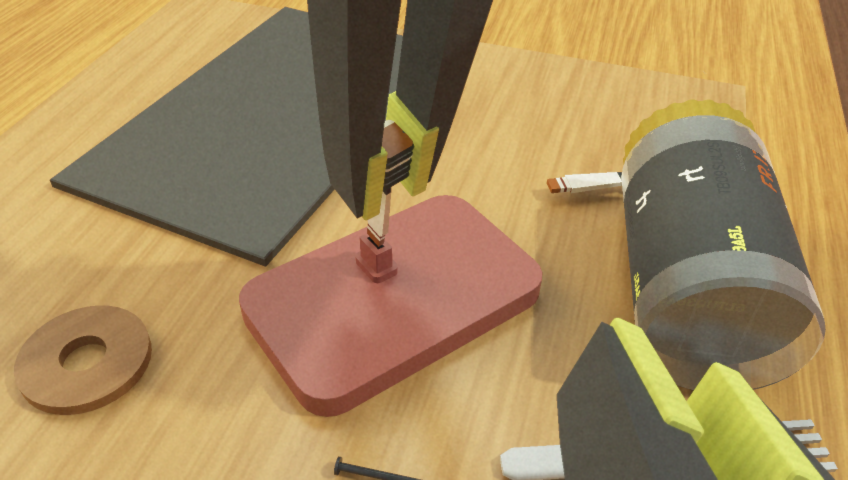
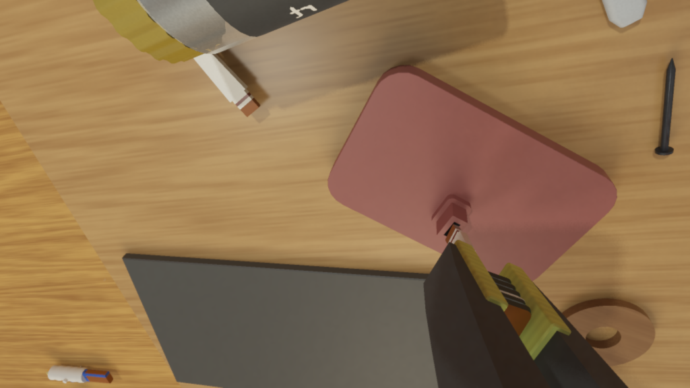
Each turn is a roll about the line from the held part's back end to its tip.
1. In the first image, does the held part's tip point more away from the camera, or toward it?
Away
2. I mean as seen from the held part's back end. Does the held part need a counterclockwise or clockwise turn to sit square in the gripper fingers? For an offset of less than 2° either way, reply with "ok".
Clockwise
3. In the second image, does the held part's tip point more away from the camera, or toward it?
Away
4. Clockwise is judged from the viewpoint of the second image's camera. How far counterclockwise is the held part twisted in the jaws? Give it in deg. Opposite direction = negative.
4.4
